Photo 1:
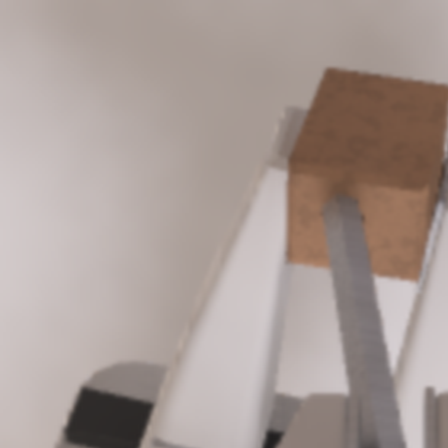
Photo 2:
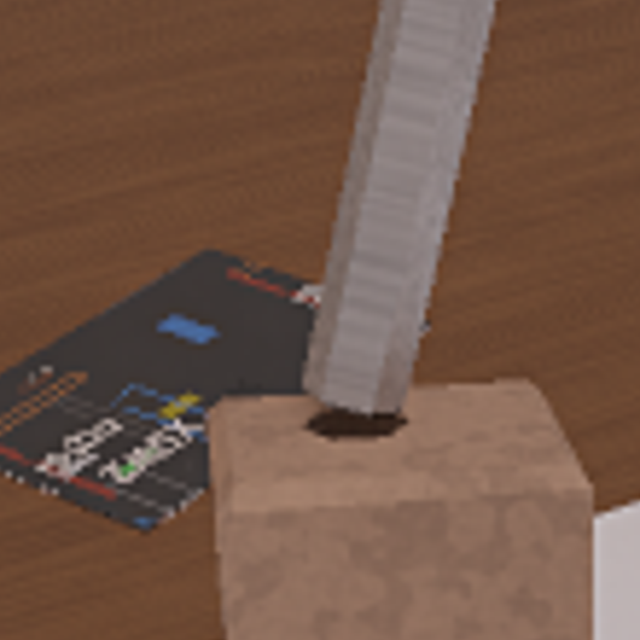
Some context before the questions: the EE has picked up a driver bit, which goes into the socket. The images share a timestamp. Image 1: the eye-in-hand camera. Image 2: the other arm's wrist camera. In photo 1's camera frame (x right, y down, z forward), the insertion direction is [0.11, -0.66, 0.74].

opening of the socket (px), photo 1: (342, 216)
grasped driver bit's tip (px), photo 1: (341, 210)
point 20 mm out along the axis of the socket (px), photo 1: (319, 288)
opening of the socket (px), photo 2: (355, 423)
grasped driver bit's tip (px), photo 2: (351, 403)
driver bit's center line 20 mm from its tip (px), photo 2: (420, 86)
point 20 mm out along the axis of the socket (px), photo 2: (340, 99)
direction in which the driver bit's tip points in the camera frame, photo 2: [-0.23, 0.90, 0.38]
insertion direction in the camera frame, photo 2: [0.02, 0.89, 0.46]
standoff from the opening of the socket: 0.8 mm
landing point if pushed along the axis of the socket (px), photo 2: (351, 415)
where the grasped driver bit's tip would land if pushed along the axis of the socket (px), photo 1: (342, 207)
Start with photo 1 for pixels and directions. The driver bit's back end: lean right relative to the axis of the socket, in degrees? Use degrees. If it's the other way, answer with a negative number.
14
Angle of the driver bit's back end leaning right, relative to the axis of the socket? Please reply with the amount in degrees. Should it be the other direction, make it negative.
14
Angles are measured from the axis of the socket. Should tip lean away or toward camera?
toward
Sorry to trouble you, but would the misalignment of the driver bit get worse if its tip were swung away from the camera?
Yes
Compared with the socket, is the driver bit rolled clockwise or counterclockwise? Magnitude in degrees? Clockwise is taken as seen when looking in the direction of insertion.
clockwise, 14°
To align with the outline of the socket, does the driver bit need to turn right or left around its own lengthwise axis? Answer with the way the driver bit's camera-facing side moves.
left
